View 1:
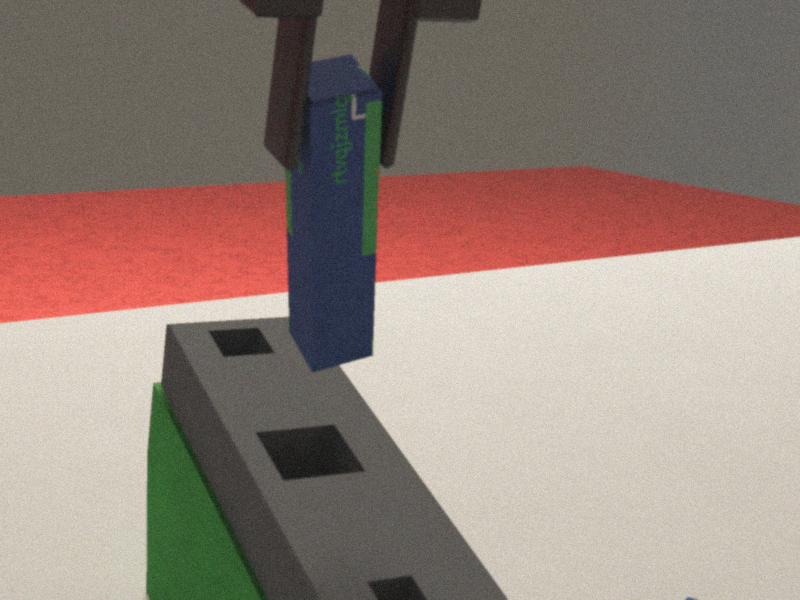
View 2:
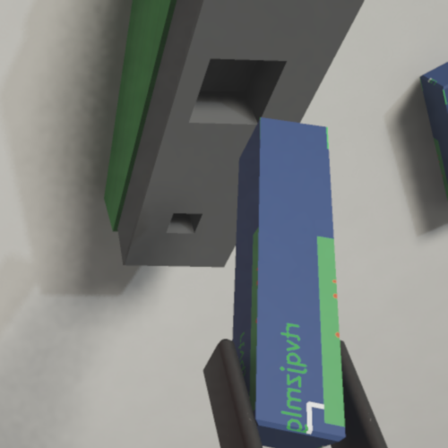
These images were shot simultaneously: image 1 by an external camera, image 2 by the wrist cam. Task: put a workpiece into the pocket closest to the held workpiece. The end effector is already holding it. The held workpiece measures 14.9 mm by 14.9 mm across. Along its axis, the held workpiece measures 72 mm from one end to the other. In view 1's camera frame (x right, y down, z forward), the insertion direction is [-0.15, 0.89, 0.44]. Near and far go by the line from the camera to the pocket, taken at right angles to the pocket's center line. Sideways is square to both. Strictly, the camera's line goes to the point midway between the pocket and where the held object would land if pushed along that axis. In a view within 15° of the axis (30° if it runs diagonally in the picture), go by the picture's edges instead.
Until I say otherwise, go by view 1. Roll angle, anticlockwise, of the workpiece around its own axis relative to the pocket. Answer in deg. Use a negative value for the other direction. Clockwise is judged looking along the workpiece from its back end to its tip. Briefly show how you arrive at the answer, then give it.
Across its tip, its midline runs from [303, 353] to [357, 338]
Matched to the pocket, that would run from [303, 352] to [357, 339]
So it's rolled about 2° anticlockwise
=> 2
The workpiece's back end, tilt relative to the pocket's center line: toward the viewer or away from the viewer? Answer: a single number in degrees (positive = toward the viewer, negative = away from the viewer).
15
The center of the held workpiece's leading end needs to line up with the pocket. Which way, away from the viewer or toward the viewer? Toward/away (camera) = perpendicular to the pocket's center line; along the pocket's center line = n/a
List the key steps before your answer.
View 1: tip at [330, 346], pocket at [309, 451]
View 2: tip at [280, 141], pocket at [235, 93]
Let g be the gap along the axis, d the offset away from view 1's camera, and s the offset to the right in view 1
s ≈ 1.1 mm
In view 1 it looks 24.6 mm out along the axis: 0.84 g + 0.54 d = 24.6
In view 2 it looks 5.2 mm across the axis (right is positive): 0.87 d + 0.49 s = 5.2
Solving: g = 25.8 mm, d = 5.4 mm
=> Toward
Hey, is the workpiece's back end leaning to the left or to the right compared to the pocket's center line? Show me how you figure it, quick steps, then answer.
Tip at [330, 346]
50 mm back along its center line: [331, 168]
If it were straight, that would be at [361, 142]
The difference has a component of 25.2 px to the left
At about 4.76 px/mm, that's 25.2 / 4.76 = 5.3 mm
Its back end leans asin(5.3 / 50) = 6° that way, so its tip points to the right
=> Left
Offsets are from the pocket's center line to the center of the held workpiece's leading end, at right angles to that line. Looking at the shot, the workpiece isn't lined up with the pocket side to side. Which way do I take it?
Left
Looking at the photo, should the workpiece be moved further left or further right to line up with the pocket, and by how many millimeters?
Further left, 1.1 mm
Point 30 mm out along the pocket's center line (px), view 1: [326, 340]
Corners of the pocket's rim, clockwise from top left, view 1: [255, 432], [334, 424], [365, 471], [283, 480]
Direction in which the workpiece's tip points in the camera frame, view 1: [-0.04, 0.75, 0.66]
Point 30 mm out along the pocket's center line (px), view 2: [265, 166]
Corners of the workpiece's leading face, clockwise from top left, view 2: [262, 117], [322, 126], [297, 163], [243, 154]
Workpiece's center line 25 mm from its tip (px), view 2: [281, 227]
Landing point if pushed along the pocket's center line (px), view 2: [253, 79]
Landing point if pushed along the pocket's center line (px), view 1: [316, 440]
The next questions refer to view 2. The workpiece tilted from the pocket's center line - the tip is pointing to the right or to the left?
Right
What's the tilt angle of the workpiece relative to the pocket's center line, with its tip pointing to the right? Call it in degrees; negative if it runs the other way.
16
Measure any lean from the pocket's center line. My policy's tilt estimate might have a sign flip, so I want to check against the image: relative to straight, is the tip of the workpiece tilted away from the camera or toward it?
The tip is tilted toward the camera.
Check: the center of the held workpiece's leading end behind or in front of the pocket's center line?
In front
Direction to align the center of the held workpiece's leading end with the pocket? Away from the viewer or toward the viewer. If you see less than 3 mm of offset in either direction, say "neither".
neither
